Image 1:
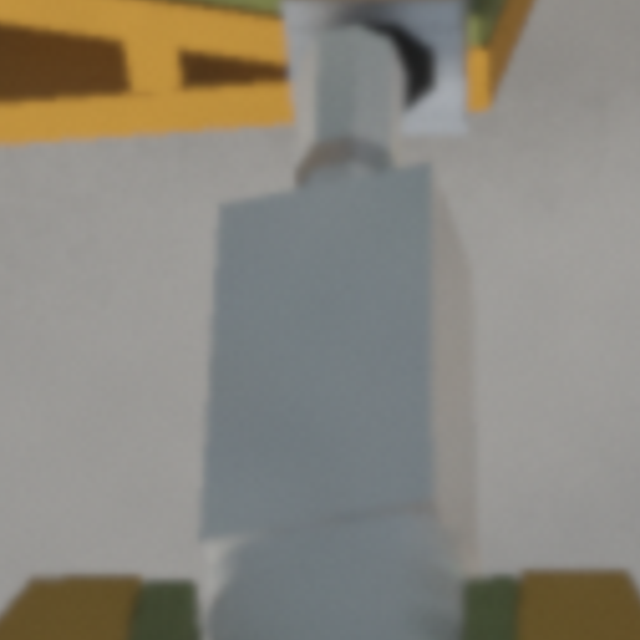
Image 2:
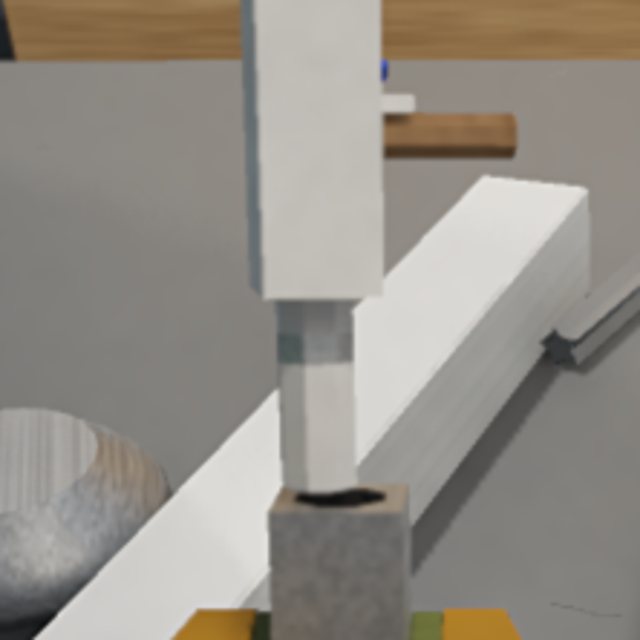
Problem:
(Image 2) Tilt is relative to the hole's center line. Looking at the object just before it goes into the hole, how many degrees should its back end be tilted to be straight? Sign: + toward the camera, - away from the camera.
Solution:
+2°

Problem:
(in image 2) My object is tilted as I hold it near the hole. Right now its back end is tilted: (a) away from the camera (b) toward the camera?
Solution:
a

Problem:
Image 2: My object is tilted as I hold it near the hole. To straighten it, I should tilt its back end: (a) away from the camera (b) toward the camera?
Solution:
b

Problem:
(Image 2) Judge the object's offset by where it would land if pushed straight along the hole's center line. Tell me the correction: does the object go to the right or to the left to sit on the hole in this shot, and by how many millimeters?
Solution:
To the right, 1.4 millimeters

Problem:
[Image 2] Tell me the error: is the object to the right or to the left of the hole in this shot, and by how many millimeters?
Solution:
To the left, 1.4 millimeters

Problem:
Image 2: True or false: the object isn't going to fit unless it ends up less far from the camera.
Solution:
False

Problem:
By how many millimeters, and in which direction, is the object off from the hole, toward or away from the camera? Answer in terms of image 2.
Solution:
1.0 mm toward the camera
